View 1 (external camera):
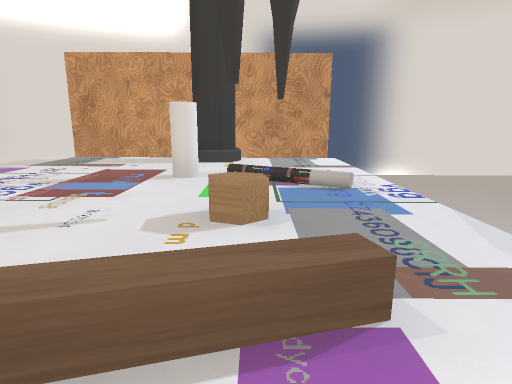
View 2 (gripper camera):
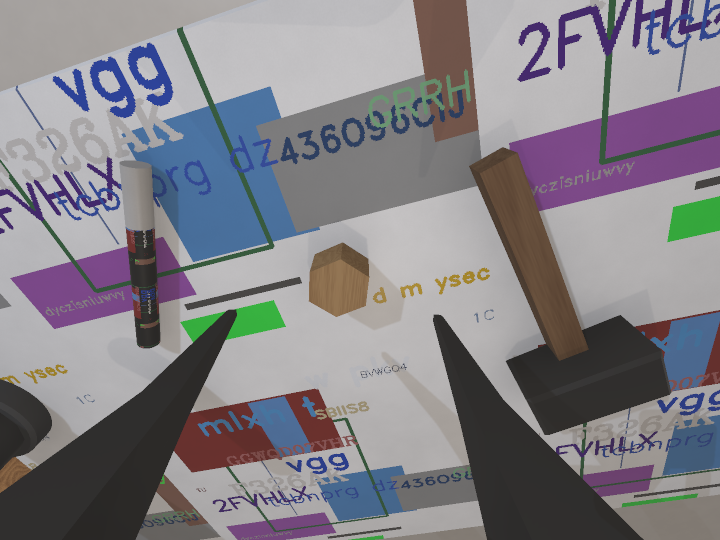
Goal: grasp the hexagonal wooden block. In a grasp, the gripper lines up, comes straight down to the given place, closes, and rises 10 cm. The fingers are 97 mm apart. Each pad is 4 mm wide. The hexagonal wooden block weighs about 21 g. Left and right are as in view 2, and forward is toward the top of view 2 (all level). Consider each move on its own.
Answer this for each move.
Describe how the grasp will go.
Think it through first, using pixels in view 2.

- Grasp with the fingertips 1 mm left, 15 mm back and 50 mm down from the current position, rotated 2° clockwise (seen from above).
Open fingertips: [264, 284] and [414, 292]
Their height above the table: 30 mm
Way in: clear.
Between the pads: nothing. They close 2 mm short of it.
Answer: The fingers miss it, and close on air.

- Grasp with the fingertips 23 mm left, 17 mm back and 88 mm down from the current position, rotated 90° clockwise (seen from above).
Open fingertips: [315, 317] and [312, 201]
Their height above the table: -8 mm
Way in: a finger hits the table at [312, 323].
Answer: A finger hits the table on the way in.
